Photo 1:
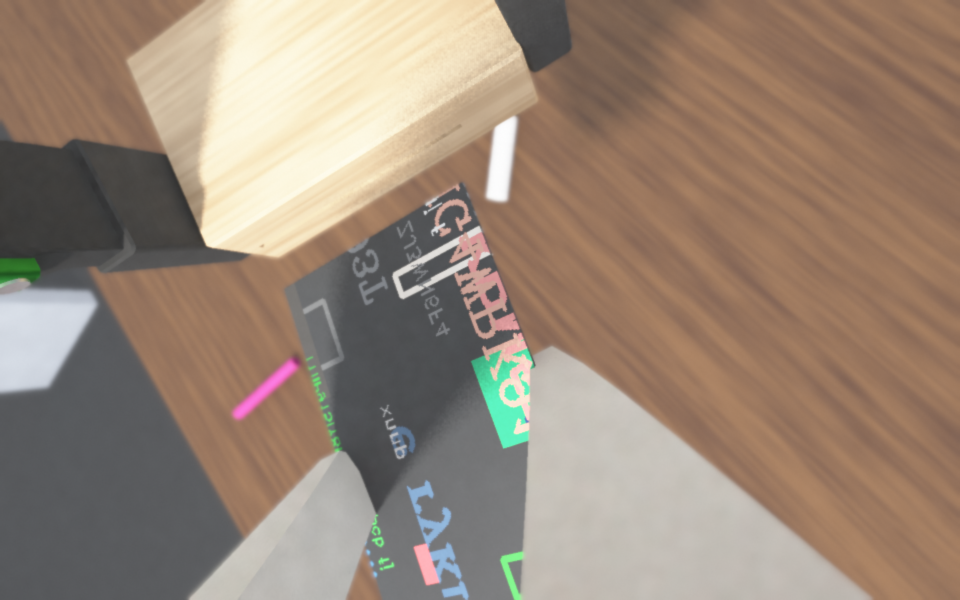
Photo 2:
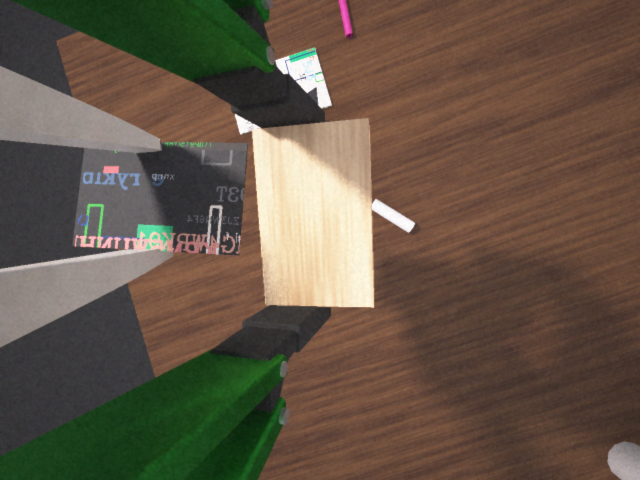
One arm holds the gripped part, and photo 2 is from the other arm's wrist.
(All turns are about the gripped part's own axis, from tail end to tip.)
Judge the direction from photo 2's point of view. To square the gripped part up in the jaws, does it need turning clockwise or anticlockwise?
anticlockwise
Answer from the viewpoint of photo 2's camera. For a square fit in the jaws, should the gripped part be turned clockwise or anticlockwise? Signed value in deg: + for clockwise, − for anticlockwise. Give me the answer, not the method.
-13
